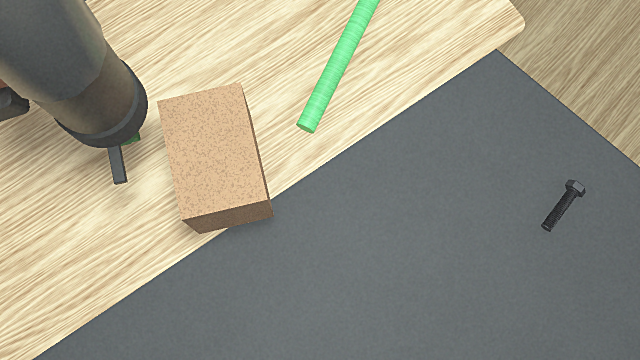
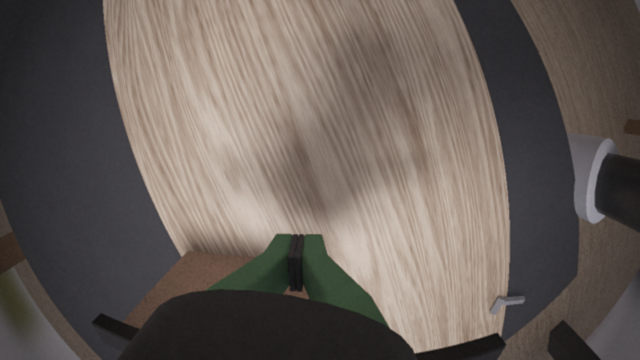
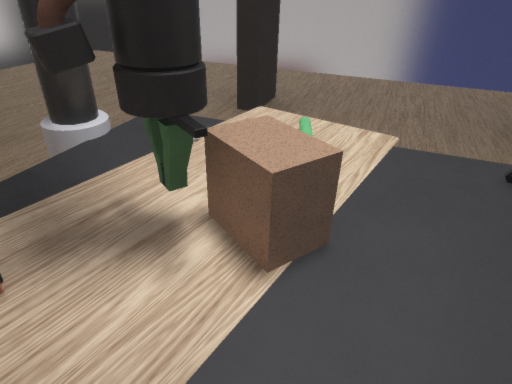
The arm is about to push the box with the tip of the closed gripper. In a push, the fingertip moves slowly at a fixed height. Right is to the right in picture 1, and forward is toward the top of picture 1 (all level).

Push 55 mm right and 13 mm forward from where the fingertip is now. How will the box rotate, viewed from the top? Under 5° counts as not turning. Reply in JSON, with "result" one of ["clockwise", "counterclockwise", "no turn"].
{"result": "clockwise"}
